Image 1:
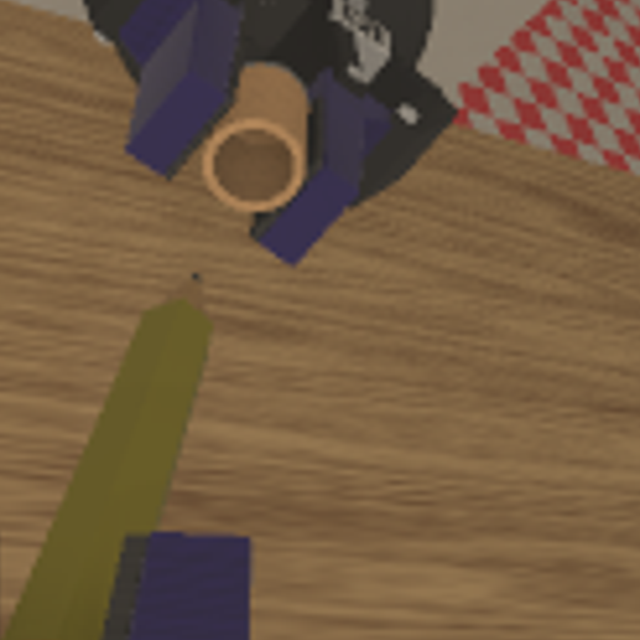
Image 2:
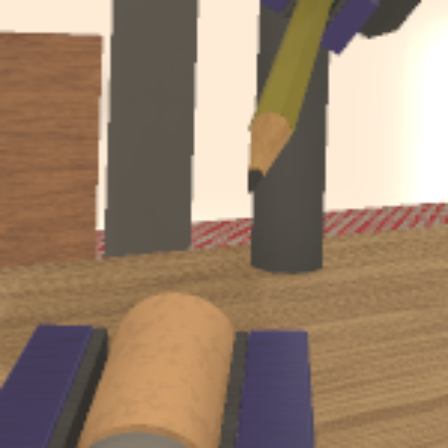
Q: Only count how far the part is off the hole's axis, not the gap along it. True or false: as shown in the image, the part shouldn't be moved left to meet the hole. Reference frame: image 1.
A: True
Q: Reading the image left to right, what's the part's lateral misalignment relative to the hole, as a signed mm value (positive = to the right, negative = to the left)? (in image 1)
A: -6 mm
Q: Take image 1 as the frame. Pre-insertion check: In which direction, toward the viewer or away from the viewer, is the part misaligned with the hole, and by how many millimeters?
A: Toward the viewer, 4 mm
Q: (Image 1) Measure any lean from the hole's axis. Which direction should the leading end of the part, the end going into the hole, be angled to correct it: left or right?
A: left
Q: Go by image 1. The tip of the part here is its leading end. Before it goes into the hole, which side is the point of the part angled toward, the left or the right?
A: It's angled toward the right.
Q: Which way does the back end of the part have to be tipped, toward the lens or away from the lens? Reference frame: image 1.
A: Away from the lens
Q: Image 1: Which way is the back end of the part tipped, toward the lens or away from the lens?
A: Toward the lens
